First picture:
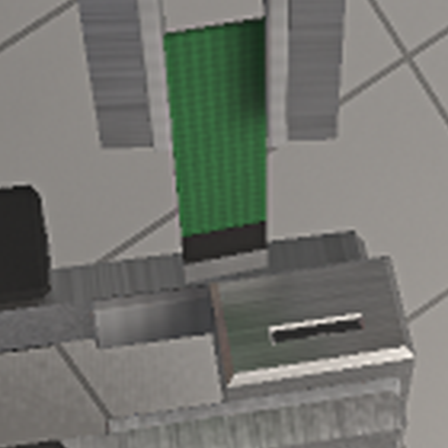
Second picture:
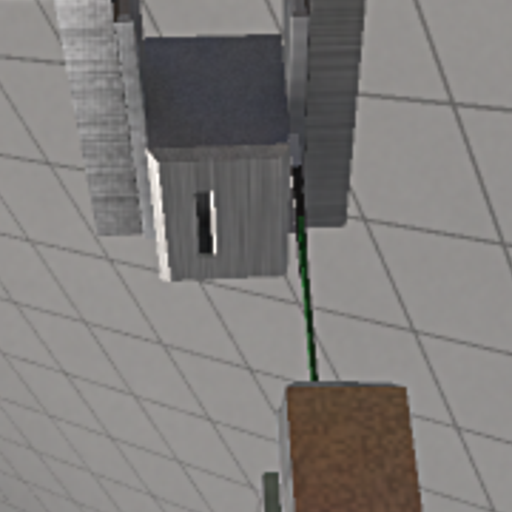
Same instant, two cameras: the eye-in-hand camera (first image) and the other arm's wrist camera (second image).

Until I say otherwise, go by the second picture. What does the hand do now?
Turn the held ribbon cable 3° clockwise, as seen from its tail end. Shift the held ribbon cable 9.5 mm left and 8.9 mm farther from the camera. Then slide it straight in.
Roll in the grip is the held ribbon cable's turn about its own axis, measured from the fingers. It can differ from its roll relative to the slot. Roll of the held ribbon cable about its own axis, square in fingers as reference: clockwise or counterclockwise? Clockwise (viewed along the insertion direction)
Counterclockwise
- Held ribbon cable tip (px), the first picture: (226, 271)
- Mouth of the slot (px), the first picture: (316, 328)
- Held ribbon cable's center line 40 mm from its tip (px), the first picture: (215, 58)
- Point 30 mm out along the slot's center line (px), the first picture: (325, 184)
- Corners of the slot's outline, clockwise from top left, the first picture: (271, 329), (359, 316), (361, 327), (273, 340)
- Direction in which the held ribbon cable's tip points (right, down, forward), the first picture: [-0.06, 0.53, 0.84]
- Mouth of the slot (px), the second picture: (204, 225)
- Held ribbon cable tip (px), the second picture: (295, 166)
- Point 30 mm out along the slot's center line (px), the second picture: (214, 486)
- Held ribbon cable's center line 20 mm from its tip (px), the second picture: (310, 336)
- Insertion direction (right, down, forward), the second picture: [-0.08, -0.83, 0.55]
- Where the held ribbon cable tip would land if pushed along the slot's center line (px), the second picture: (295, 165)
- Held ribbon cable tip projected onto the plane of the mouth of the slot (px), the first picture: (226, 272)
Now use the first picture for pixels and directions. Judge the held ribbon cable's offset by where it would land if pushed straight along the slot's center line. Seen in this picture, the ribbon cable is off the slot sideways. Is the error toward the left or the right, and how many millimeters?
Toward the left, 10.6 mm
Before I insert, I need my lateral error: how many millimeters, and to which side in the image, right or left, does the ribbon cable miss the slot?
10.6 mm, left
